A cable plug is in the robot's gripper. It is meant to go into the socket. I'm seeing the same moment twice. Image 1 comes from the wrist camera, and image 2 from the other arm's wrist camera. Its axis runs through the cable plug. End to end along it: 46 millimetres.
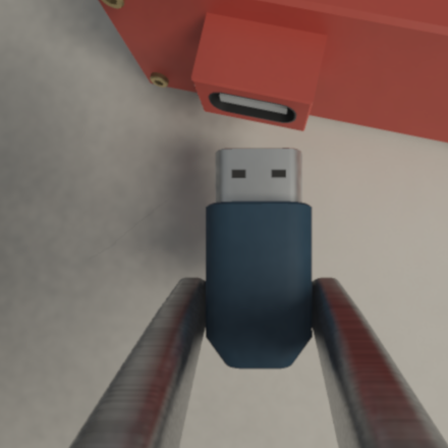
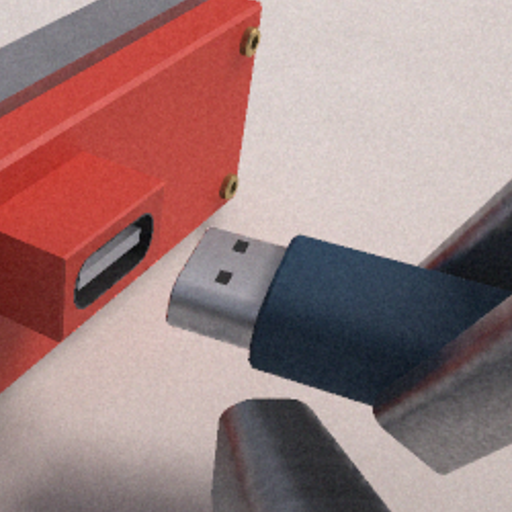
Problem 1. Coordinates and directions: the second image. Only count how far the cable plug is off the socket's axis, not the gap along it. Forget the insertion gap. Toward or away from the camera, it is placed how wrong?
Too far away from the camera
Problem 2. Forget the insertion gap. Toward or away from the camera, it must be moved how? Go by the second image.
Toward the camera
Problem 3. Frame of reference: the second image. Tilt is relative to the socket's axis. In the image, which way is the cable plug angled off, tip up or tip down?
Tip down
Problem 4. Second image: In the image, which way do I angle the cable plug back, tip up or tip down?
Tip up
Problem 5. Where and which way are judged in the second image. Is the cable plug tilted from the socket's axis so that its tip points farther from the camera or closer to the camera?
Closer
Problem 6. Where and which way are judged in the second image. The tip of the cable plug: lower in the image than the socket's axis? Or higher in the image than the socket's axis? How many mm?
2.1 mm higher
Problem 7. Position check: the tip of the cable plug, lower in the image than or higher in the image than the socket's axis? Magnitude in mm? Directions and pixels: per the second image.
2.1 mm higher
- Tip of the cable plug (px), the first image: (258, 153)
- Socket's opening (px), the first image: (252, 108)
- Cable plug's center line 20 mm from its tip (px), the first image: (258, 244)
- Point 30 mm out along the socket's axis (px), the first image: (222, 240)
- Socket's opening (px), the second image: (115, 260)
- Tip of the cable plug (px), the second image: (188, 273)
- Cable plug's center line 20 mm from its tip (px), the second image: (336, 317)
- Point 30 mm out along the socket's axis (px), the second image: (318, 343)
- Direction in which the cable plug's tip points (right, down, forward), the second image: [-0.90, -0.29, 0.33]
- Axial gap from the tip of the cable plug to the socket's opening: 9.6 mm
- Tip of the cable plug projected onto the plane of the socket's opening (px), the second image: (129, 249)
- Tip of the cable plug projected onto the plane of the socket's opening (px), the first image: (268, 111)
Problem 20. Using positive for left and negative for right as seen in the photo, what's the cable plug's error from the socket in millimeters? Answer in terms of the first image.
-3.5 mm
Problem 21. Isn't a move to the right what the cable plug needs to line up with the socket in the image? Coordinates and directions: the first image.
No
